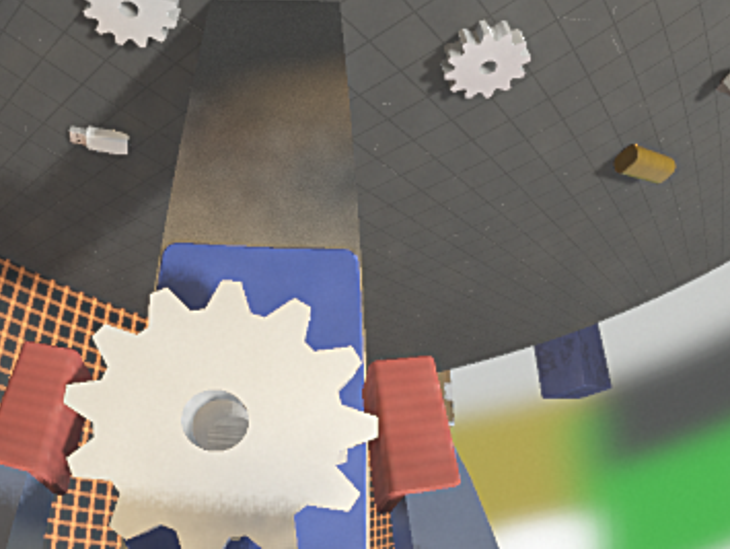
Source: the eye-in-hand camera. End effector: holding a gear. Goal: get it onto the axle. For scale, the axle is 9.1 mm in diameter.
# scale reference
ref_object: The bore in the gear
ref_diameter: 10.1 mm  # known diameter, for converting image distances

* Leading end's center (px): [222, 427]
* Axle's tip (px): [233, 439]
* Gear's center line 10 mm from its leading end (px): [215, 420]
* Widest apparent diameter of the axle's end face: 52 px
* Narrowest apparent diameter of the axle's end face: 47 px
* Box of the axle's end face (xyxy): [207, 416, 259, 463]
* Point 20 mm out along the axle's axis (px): [222, 430]
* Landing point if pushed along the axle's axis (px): [225, 429]
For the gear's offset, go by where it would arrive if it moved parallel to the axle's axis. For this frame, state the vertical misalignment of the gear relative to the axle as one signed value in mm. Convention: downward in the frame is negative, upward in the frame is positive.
+1.9 mm
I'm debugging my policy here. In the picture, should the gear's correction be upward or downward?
Downward
